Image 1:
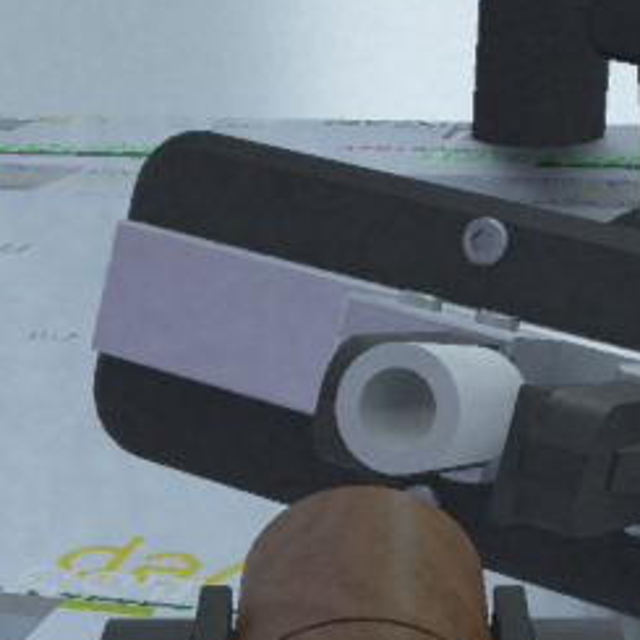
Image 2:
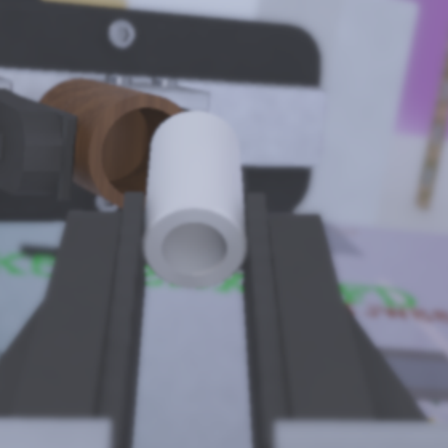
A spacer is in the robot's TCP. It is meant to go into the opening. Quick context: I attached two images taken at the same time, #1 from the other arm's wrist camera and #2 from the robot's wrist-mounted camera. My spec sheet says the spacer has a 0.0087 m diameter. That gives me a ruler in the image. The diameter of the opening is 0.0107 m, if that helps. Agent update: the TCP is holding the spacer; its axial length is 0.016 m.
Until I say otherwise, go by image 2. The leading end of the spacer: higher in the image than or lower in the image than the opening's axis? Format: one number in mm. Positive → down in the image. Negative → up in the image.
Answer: -2

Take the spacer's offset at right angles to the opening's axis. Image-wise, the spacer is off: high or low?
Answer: High

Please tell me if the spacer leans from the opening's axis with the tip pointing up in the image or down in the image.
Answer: up

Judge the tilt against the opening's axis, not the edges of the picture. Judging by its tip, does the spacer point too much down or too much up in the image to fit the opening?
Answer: up

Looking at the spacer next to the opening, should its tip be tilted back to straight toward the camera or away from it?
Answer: Its tip should be tilted back toward the camera.

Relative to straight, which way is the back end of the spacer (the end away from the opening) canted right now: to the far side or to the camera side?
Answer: Camera side

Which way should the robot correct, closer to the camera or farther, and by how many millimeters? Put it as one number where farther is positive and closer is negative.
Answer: +3 mm

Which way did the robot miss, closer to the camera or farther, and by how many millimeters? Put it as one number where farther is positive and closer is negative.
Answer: -3 mm

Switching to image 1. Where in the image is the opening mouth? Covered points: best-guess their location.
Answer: (362, 592)

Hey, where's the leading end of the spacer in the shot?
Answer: (397, 408)

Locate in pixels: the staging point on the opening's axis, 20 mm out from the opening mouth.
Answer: (362, 430)

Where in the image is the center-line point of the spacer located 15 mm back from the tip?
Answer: (468, 404)

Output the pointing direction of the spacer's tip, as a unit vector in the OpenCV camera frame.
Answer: [-0.38, 0.07, -0.92]

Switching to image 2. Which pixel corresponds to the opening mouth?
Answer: (145, 153)

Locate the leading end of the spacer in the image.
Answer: (195, 150)

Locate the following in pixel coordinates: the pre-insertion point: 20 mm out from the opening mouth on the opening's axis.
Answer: (225, 184)

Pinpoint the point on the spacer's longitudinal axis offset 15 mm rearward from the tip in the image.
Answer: (194, 240)

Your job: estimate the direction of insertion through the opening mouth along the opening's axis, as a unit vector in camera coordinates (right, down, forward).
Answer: [-0.44, -0.11, 0.89]

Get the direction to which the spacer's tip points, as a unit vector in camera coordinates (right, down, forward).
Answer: [0.00, -0.47, 0.88]

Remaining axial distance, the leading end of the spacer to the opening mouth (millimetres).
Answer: 17 mm

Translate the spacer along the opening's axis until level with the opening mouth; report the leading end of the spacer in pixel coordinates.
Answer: (129, 127)

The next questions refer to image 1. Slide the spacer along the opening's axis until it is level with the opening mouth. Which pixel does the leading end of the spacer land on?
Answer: (403, 548)

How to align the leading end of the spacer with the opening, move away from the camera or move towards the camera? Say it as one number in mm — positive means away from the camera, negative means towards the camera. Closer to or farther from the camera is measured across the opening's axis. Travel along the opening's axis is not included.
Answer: 3

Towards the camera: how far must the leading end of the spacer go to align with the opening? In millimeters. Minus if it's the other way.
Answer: -3
